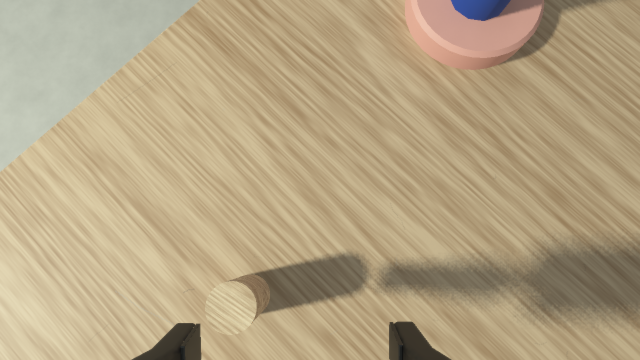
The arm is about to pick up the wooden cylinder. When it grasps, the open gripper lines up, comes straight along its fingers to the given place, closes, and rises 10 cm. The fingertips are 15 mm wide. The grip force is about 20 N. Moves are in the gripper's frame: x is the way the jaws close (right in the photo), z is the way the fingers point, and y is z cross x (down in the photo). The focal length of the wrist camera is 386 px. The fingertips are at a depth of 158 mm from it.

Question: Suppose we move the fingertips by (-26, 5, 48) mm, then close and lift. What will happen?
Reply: It's held firmly, and lifts cleanly.

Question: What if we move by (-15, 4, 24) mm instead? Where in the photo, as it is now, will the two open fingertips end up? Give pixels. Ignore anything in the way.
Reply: (184, 325) and (347, 324)

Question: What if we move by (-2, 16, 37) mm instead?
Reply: (219, 335) and (371, 334)

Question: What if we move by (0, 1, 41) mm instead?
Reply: (225, 302) and (374, 301)

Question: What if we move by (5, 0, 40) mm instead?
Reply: (233, 301) and (383, 300)
